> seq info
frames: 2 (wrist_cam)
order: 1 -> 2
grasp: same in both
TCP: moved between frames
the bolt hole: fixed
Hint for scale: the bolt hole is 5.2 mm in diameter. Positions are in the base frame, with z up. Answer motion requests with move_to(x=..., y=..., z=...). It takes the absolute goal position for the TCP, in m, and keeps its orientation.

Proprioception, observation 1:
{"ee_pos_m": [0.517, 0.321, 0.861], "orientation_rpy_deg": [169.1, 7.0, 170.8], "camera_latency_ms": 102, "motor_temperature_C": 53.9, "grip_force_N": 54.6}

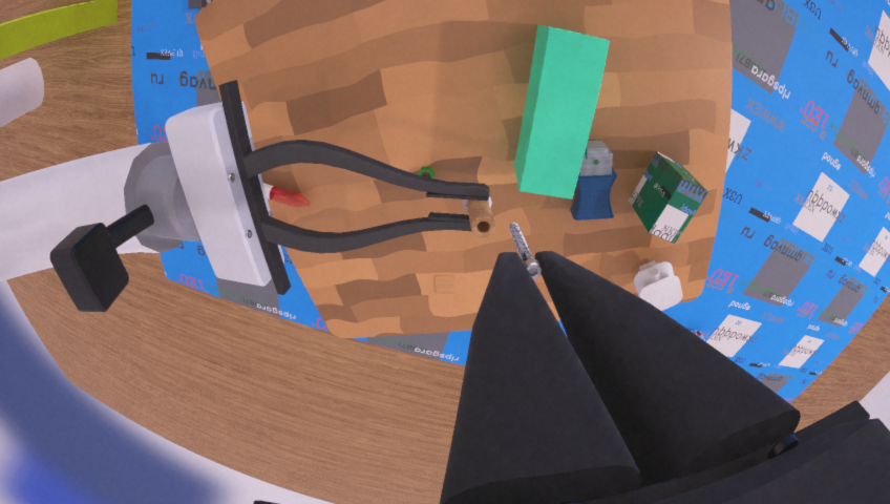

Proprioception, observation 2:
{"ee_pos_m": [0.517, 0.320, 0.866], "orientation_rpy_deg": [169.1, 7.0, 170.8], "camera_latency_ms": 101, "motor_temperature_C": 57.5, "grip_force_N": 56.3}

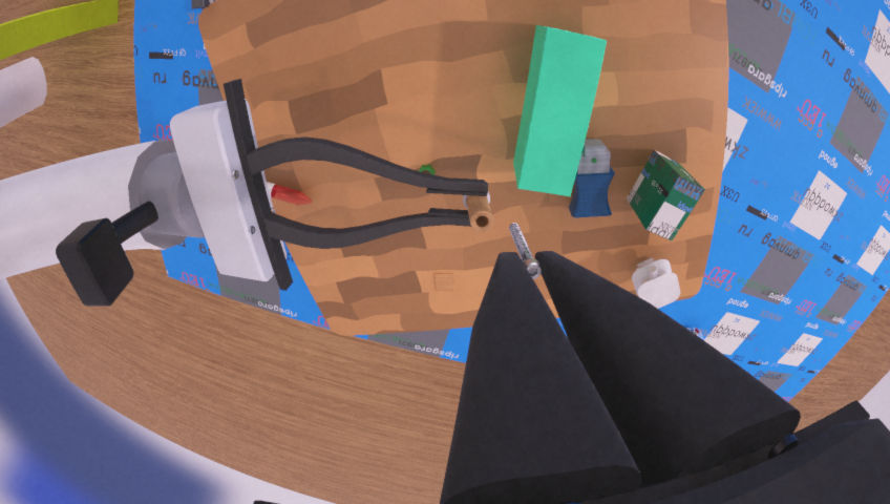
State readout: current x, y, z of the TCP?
[0.517, 0.320, 0.866]
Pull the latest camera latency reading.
101 ms
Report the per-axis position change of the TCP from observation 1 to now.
[0.000, -0.001, 0.005]
